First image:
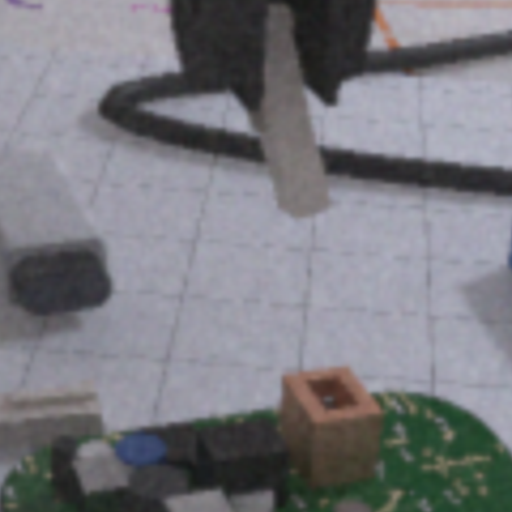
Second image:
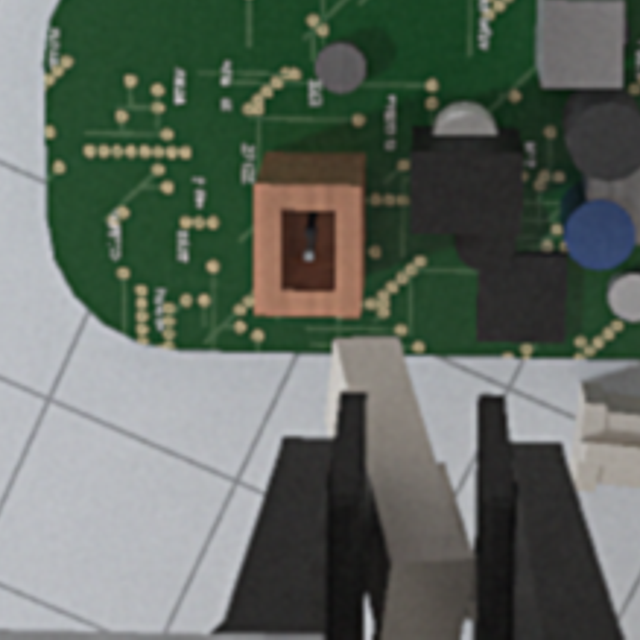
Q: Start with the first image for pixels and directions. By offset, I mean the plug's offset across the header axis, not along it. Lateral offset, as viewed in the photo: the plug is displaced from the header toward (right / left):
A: Left
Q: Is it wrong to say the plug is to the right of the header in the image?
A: Yes
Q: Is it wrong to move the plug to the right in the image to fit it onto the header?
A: No
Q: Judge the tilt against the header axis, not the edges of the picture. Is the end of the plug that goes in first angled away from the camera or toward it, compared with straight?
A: toward
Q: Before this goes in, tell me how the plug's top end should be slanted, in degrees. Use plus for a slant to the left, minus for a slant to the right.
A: -18°
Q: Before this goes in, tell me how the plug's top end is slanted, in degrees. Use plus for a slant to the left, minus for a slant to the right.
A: +18°
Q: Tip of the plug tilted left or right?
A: Right
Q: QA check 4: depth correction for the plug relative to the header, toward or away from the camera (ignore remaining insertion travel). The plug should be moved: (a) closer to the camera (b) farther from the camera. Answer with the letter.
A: b
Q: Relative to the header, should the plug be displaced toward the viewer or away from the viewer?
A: Away from the viewer
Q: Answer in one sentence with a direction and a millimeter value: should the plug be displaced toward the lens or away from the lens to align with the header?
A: It should be displaced 1.9 mm away from the lens.
